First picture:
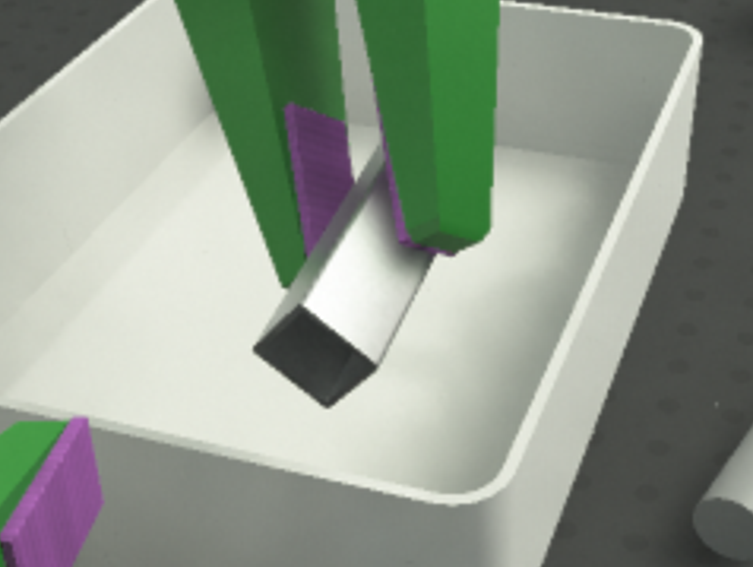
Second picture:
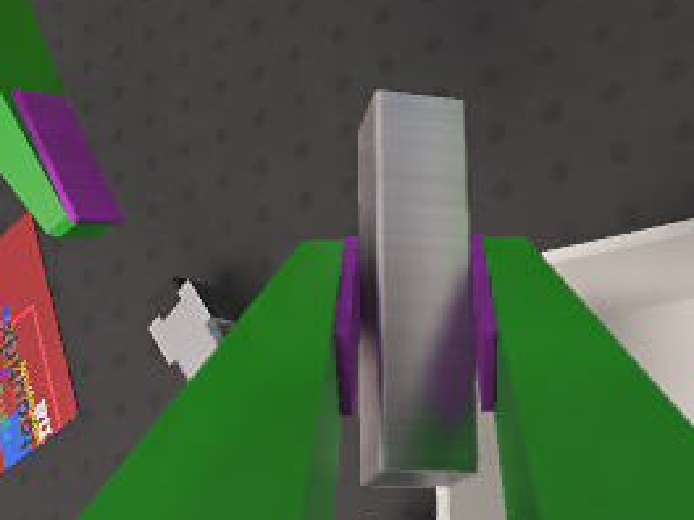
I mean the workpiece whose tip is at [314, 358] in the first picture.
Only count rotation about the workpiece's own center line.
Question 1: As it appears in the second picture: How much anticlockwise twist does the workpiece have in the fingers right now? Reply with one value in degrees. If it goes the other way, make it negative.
-15
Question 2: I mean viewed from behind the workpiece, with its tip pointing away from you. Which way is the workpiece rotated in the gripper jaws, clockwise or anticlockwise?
clockwise
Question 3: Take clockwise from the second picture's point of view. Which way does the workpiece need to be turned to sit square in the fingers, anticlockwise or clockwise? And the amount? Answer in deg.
15° anticlockwise
